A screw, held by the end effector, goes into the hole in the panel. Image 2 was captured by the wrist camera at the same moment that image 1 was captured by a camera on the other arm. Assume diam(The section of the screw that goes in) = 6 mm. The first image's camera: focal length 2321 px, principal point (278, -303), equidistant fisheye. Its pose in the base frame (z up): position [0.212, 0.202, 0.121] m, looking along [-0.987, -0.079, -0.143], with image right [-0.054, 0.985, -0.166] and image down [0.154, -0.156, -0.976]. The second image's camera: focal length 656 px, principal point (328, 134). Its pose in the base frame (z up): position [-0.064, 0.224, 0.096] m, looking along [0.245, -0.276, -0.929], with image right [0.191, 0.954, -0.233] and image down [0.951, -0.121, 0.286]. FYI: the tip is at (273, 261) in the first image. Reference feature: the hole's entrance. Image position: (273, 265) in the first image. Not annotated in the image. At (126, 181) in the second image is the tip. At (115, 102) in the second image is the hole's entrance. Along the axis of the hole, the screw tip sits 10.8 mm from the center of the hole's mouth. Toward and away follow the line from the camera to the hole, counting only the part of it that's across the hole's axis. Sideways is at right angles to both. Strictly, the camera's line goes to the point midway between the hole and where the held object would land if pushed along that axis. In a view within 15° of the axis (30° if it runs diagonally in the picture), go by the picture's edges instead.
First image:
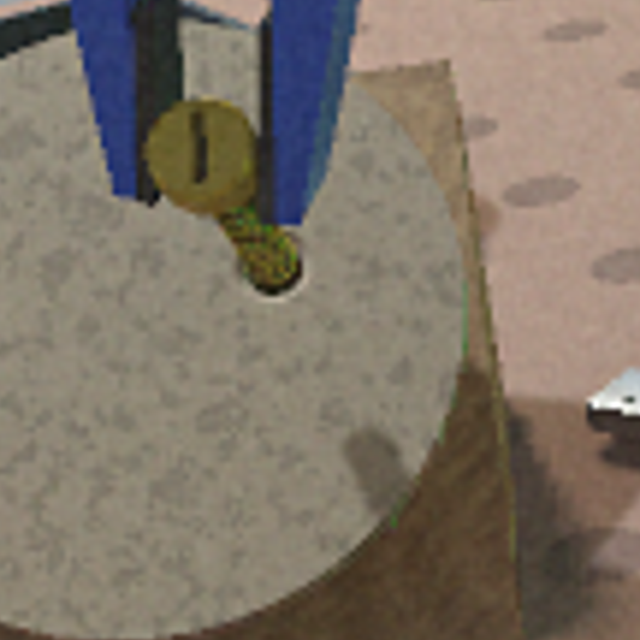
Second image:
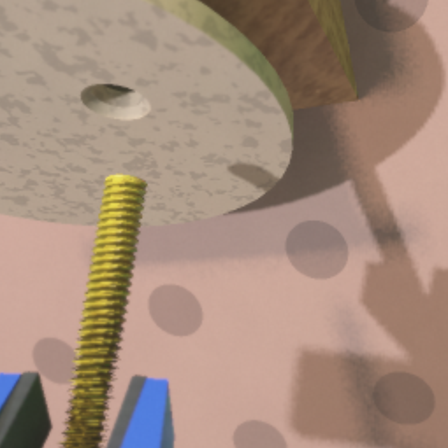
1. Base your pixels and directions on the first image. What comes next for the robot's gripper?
Swing the screw's tail end 3 degrees right and 5 degrees away from the camera, pivoting on its tip. Shift the screw 4.4 mm away from the camera. Then slide it straight in.

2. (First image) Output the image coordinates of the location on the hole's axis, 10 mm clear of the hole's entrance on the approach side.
(259, 233)

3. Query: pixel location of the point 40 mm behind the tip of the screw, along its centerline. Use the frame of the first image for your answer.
(200, 149)

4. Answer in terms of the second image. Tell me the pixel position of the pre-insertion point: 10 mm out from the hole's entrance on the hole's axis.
(101, 164)

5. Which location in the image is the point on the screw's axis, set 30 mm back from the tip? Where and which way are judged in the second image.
(87, 410)

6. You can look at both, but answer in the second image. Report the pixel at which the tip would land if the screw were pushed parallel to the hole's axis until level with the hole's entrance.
(139, 115)

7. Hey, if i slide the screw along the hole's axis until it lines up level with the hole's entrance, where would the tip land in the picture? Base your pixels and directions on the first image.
(287, 294)

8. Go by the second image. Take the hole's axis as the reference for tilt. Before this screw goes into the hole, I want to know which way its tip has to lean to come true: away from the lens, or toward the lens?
Away from the lens

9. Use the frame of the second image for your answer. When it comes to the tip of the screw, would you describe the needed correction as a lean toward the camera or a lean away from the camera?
Away
